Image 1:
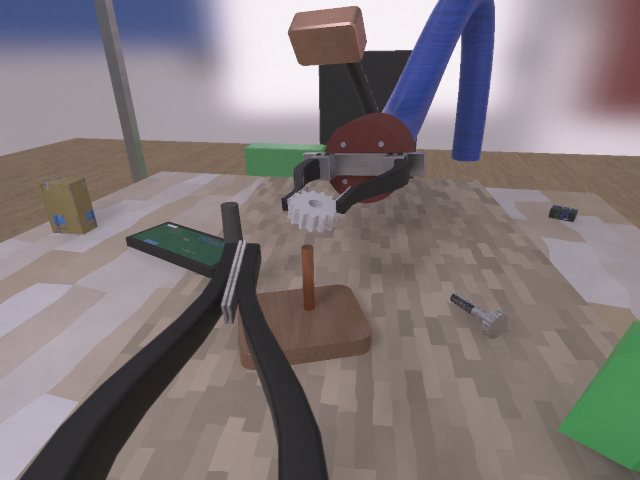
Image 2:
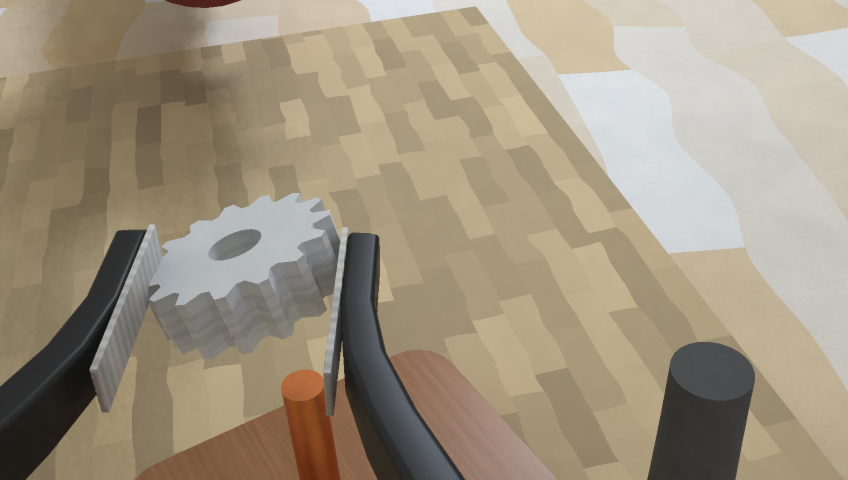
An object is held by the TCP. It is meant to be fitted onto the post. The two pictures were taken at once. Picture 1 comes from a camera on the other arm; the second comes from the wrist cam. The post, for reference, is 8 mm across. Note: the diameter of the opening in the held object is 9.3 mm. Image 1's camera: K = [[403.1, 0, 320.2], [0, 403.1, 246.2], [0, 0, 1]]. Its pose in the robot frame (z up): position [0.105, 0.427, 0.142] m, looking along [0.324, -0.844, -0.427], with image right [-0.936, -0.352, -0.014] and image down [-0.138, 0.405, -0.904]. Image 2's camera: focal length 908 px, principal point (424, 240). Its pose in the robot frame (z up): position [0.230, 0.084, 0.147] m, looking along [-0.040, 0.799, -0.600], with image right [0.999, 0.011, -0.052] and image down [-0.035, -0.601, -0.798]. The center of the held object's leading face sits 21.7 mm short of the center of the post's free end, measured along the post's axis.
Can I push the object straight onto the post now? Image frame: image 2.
Not yet. Tilt the object's back end 11° to the right and 10° nearer to the camera, pivoting on its leading end. Shift the object 4.5 mm to the right and 1.3 mm nearer to the camera. Then guide it straight on.
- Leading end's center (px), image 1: (313, 217)
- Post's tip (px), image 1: (307, 247)
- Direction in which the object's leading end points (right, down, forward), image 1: [-0.17, 0.79, 0.59]
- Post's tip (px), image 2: (302, 385)
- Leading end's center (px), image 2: (258, 296)
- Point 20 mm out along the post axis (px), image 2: (287, 303)
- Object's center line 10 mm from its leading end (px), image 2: (236, 247)
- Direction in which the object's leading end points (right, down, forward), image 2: [0.29, 0.83, 0.47]
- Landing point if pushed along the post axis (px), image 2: (277, 385)
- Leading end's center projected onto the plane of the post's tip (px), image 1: (313, 248)
